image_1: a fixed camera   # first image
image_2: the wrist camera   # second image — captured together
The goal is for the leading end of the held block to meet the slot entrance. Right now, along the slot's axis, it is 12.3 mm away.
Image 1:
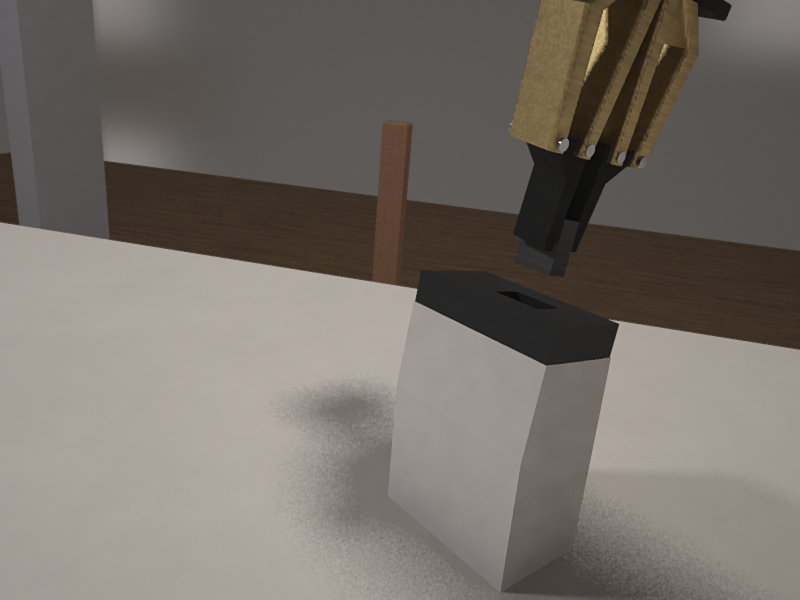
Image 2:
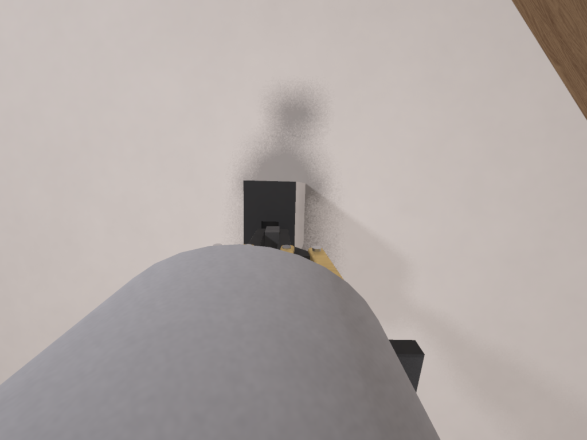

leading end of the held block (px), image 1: (538, 269)
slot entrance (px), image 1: (526, 299)
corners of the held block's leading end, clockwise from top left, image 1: (514, 262), (528, 263), (563, 276), (549, 275)
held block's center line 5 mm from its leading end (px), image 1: (542, 257)
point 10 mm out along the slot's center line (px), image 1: (532, 275)
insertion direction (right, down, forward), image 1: [-0.19, 0.95, 0.25]
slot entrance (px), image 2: (269, 235)
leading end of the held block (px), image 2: (272, 238)
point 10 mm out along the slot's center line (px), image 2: (268, 238)
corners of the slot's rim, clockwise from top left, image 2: (261, 221), (278, 221), (278, 249), (261, 249)
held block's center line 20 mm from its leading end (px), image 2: (271, 245)
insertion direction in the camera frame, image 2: [-0.01, -0.14, 0.99]
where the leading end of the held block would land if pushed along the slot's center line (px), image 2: (274, 235)
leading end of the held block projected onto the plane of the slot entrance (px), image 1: (531, 299)
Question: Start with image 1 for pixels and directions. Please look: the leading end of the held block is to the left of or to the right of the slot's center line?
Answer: right
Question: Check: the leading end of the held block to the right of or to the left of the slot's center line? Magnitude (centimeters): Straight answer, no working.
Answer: right, 0.2 cm
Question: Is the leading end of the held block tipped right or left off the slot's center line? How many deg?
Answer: left, 1.4 degrees
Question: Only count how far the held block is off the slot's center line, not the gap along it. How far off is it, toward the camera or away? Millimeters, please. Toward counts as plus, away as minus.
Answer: -3 mm
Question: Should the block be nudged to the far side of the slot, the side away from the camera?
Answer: No
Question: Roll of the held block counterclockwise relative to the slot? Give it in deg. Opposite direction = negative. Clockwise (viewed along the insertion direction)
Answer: -0.1
